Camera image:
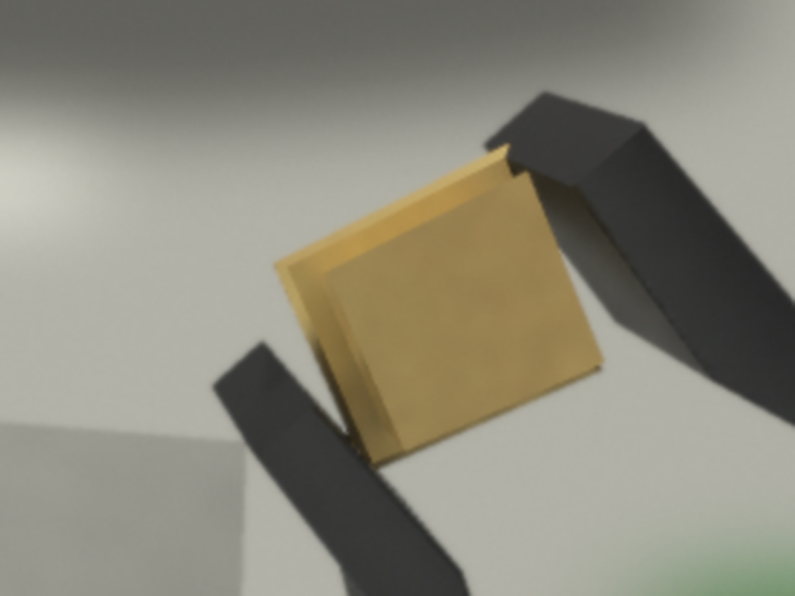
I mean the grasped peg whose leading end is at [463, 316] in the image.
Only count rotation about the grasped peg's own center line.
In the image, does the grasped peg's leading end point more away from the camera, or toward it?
Toward
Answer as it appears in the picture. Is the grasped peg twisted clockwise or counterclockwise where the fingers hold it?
Clockwise
